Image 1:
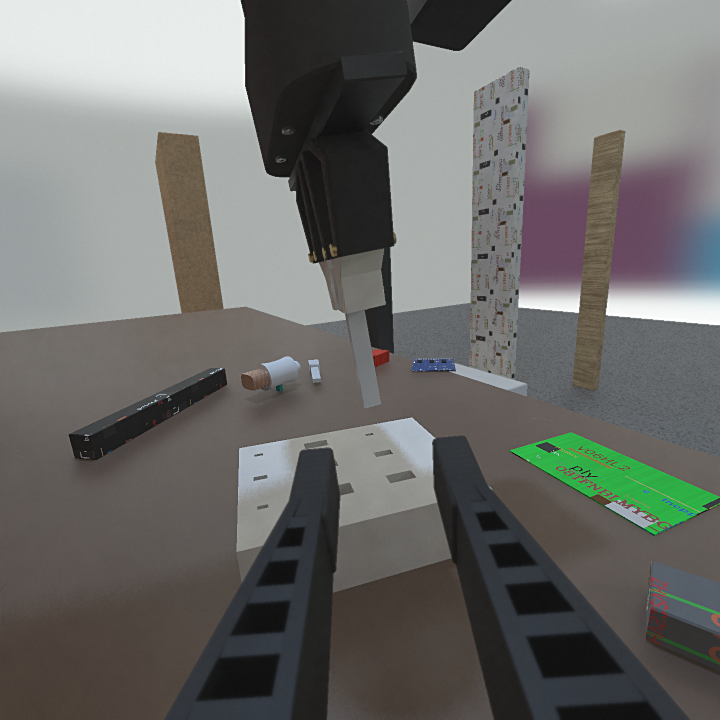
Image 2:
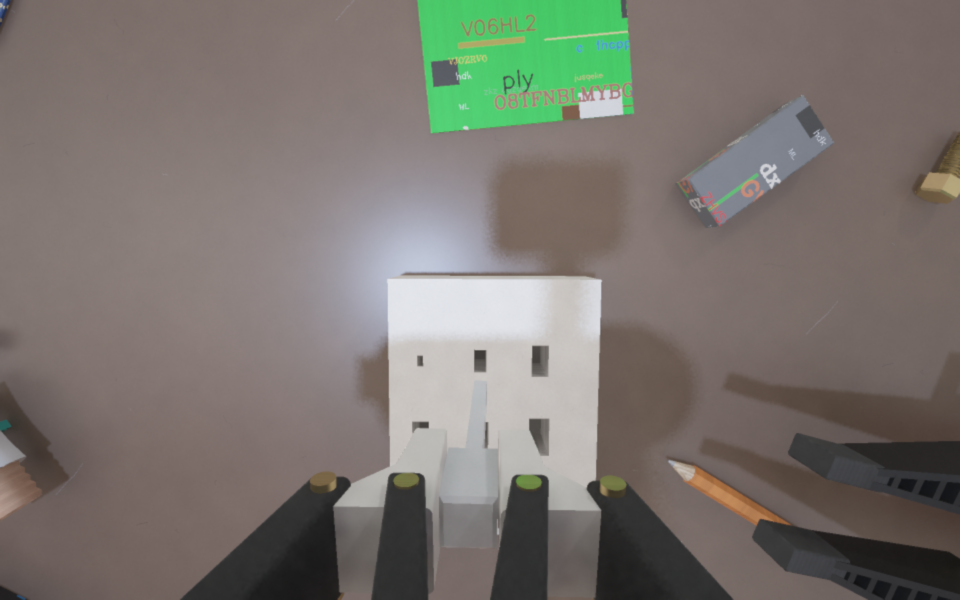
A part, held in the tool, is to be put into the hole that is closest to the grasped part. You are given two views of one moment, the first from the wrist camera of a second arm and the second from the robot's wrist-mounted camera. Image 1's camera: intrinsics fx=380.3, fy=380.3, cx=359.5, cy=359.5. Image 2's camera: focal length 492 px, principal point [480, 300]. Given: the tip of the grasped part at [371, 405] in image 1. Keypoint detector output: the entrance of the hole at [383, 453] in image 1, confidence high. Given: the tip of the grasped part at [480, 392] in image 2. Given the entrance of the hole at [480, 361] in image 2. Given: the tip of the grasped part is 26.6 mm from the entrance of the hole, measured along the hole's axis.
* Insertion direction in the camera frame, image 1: [0.06, 0.97, 0.25]
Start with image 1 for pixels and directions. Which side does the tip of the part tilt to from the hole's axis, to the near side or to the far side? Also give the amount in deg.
Near side, 1°
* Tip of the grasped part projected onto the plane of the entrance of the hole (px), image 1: [374, 454]
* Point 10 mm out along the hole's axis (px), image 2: [480, 367]
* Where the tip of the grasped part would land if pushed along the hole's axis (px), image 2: [479, 373]
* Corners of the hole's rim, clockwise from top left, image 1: [373, 452], [389, 449], [393, 453], [376, 457]
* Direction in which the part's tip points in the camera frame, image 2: [0.04, -0.21, 0.98]
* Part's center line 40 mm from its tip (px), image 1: [356, 324]
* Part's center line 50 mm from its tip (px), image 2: [472, 476]
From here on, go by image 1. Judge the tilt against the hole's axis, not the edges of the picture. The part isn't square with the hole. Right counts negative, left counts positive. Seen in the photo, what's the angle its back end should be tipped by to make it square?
-7°
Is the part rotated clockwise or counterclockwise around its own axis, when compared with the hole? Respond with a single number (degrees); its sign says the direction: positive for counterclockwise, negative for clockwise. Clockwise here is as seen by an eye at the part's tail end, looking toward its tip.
0
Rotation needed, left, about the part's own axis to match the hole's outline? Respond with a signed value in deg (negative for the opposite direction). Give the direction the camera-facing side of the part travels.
0
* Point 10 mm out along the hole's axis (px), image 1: [382, 435]
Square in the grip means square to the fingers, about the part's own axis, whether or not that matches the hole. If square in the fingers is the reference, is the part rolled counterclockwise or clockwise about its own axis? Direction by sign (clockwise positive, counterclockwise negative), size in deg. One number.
0
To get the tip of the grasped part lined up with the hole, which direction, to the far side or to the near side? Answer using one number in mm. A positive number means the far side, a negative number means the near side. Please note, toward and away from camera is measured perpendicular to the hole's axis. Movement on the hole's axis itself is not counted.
1
